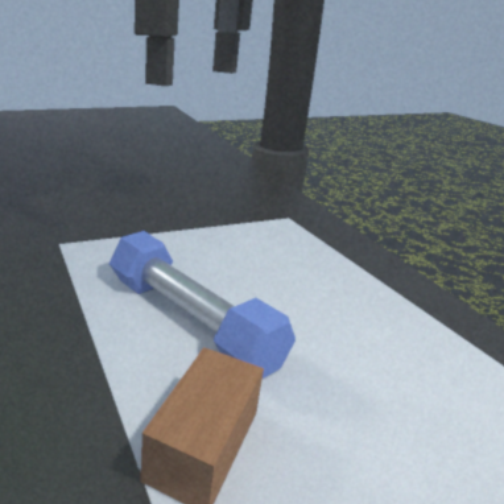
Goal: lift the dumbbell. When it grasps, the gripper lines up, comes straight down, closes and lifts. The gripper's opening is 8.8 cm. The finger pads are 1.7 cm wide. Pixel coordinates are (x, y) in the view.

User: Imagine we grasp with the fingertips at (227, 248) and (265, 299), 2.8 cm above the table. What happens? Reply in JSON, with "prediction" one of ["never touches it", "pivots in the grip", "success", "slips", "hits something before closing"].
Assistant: {"prediction": "never touches it"}
